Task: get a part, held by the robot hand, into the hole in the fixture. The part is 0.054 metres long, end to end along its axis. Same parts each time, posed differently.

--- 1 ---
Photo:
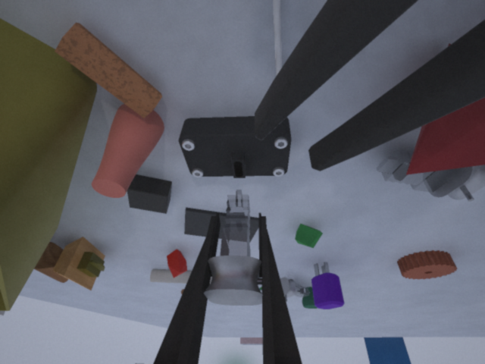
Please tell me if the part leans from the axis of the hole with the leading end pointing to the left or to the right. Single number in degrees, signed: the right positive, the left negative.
-0.4
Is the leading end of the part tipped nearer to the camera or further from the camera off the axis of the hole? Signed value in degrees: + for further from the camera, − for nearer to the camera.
-0.3
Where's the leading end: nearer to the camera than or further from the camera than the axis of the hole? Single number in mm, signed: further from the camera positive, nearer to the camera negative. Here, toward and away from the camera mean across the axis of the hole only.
+9
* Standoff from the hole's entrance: 12 mm

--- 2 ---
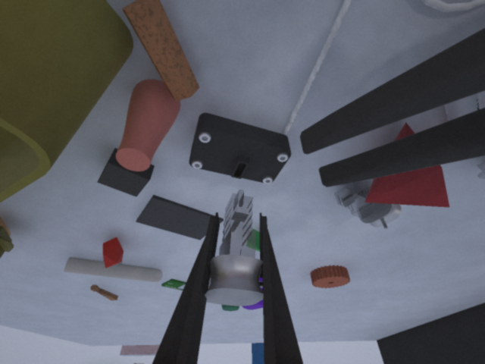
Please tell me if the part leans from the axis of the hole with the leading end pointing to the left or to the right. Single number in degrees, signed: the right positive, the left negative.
+2.9
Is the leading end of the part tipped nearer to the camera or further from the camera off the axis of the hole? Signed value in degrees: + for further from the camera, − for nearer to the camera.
-2.1
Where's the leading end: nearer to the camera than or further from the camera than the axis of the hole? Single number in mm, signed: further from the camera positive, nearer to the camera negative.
-3
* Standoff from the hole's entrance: 22 mm

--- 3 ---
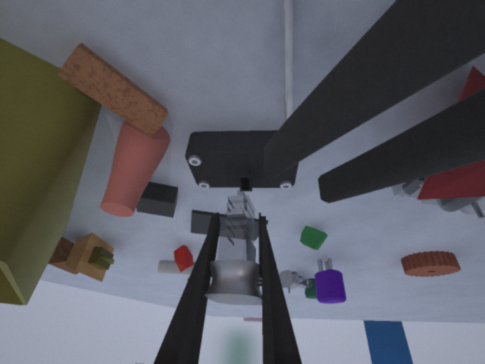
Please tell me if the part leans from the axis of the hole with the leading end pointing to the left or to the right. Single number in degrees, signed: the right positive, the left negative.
0.0
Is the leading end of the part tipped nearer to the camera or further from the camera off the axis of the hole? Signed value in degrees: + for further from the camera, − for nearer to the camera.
+0.2
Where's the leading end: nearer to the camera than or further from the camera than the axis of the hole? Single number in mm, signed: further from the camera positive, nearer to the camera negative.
+3
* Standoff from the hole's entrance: 5 mm

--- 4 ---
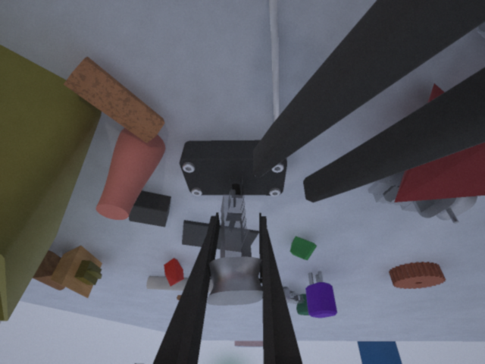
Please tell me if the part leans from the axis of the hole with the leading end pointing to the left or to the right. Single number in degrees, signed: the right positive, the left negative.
-5.9
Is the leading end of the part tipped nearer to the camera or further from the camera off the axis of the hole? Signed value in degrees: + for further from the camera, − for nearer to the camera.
-1.5
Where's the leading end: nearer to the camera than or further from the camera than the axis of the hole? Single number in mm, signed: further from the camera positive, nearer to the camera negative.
-3
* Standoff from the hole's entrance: 6 mm

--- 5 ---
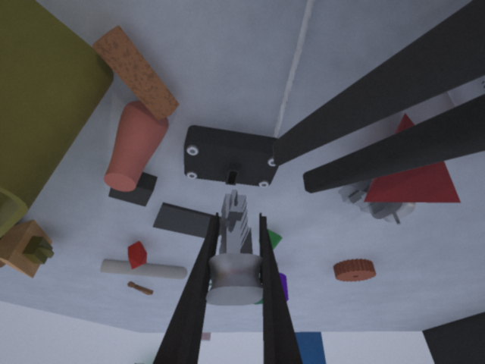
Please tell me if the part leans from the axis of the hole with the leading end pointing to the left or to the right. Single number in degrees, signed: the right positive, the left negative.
-3.0
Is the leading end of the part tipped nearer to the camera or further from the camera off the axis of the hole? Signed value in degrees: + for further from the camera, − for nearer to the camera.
+2.0
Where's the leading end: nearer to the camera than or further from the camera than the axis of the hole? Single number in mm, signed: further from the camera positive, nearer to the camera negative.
-8
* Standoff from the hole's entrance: 19 mm

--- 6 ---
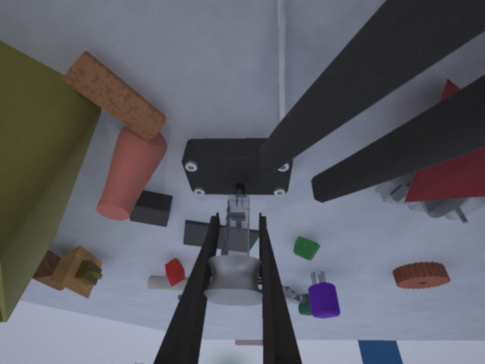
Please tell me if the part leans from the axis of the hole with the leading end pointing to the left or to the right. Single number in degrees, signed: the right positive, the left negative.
0.0
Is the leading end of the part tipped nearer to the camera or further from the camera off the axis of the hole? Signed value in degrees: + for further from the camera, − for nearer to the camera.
0.0
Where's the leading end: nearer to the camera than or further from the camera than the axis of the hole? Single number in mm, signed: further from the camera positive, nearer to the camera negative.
0
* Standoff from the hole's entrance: 4 mm

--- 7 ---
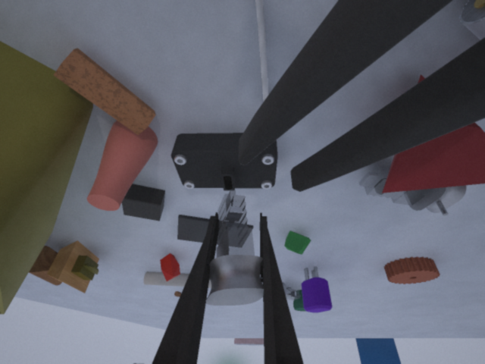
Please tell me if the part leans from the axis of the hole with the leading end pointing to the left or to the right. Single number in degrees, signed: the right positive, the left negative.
-6.5
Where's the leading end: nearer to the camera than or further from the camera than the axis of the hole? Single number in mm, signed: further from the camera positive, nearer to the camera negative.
-2
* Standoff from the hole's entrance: 10 mm

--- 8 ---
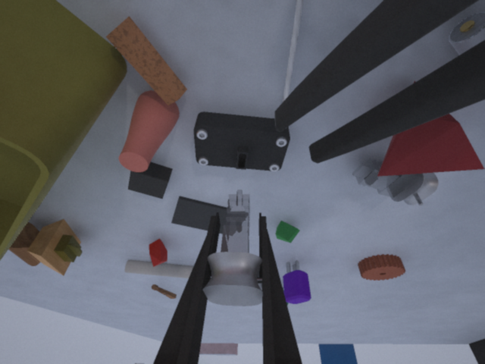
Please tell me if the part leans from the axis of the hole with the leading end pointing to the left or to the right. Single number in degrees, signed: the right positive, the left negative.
+0.5
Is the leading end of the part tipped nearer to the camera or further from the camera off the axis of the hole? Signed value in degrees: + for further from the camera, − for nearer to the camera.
+0.3
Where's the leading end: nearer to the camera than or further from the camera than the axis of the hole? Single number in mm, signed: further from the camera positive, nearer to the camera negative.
-2
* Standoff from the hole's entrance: 30 mm
